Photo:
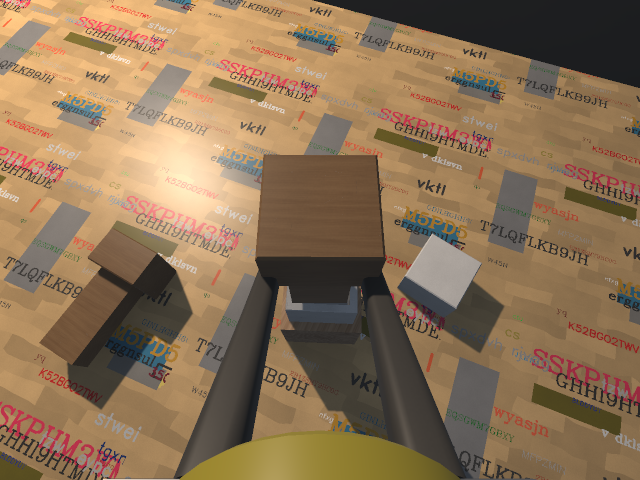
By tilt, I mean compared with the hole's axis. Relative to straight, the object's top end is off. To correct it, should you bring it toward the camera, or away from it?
toward
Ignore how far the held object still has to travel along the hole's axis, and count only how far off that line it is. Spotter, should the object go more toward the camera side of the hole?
No
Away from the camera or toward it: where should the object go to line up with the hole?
Away from it
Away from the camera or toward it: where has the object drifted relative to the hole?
Toward it
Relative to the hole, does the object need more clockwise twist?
Yes.
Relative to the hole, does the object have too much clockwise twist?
No.
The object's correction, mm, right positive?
1.8 mm
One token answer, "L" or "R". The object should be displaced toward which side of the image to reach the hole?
R
